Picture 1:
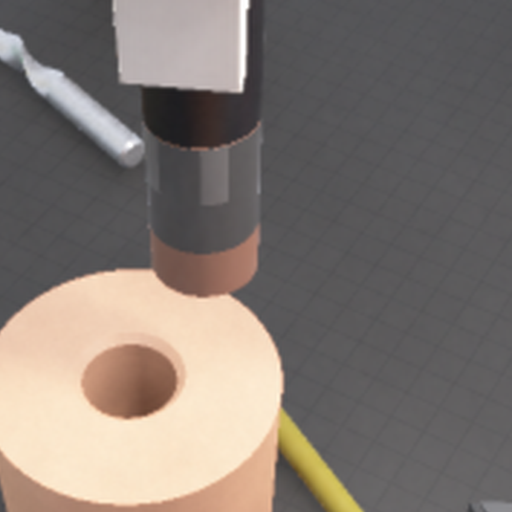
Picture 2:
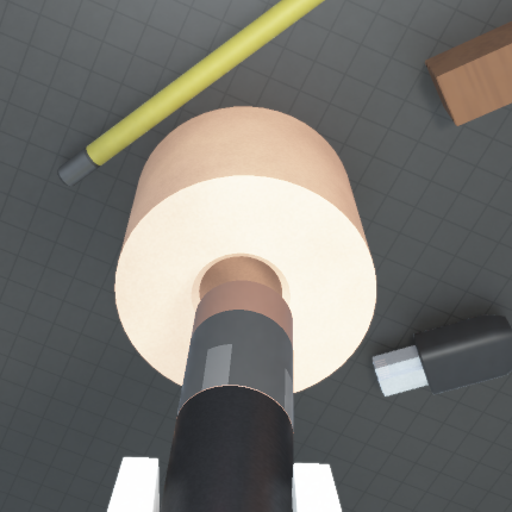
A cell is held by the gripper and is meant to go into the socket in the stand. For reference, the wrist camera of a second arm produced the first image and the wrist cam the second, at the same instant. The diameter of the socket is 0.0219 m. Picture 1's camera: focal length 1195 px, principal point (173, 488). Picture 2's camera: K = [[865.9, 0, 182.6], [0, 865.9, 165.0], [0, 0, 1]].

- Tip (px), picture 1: (204, 262)
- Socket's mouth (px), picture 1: (129, 375)
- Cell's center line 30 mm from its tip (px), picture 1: (202, 134)
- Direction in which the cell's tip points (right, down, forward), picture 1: [0.03, 0.61, 0.79]
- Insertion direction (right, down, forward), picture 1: [0.02, 0.56, 0.83]
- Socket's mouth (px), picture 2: (240, 296)
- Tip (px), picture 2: (243, 321)
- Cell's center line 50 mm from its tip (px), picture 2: (228, 499)
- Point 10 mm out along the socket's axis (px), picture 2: (240, 317)
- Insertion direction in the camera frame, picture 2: [0.06, -0.39, 0.92]
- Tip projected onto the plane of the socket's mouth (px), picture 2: (242, 238)
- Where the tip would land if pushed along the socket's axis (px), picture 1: (204, 384)
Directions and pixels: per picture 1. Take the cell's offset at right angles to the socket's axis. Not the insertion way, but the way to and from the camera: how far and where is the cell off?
3.5 mm too close to the camera
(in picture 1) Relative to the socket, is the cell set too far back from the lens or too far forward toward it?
Too far forward toward the lens, 3.5 mm.
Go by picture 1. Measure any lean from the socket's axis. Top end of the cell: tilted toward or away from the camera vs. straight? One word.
away
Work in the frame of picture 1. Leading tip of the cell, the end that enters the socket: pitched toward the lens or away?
Toward the lens
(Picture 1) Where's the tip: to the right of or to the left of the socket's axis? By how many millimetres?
Right, 17.0 mm
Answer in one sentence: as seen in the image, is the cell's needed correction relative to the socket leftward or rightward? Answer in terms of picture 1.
Its needed correction is leftward.
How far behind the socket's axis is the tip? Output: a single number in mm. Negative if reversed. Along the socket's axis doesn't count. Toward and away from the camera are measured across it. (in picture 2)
-17.3
